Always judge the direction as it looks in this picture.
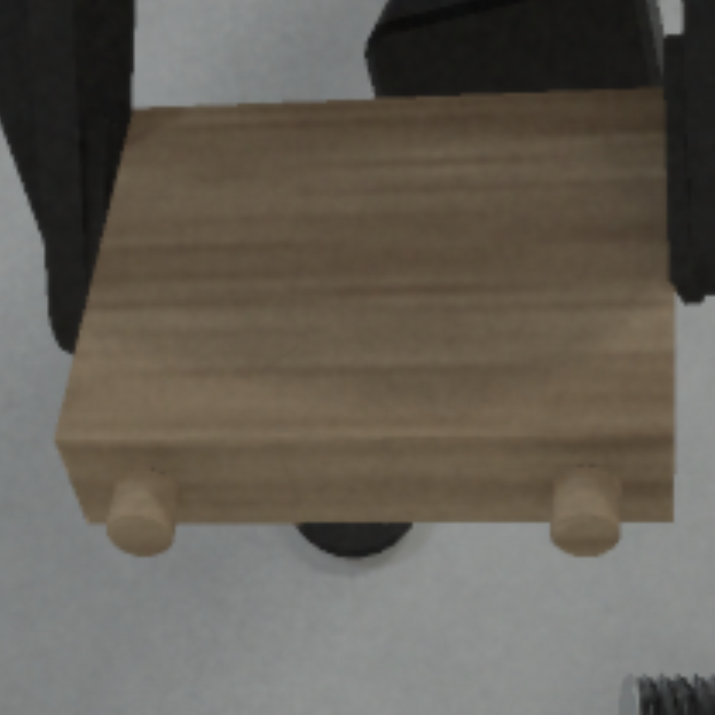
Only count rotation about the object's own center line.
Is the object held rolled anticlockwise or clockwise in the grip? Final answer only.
Clockwise

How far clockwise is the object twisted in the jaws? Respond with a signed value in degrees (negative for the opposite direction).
+9

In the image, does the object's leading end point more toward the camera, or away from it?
Toward
